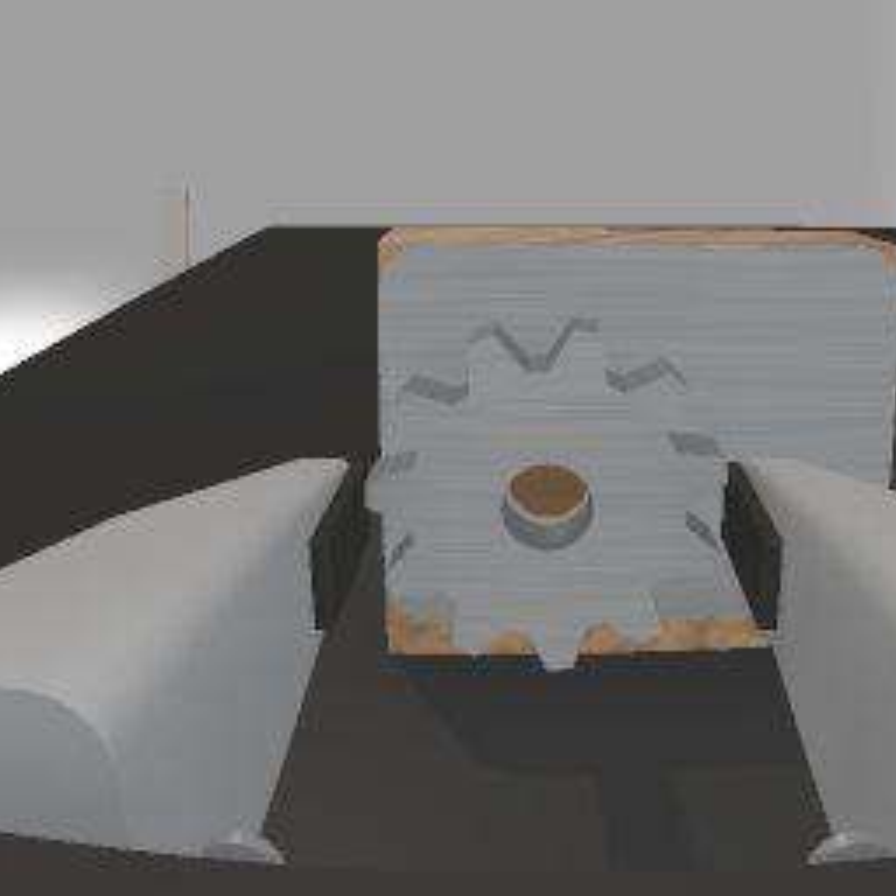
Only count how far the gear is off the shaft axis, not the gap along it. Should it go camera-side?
No.
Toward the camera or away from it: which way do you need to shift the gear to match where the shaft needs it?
Away
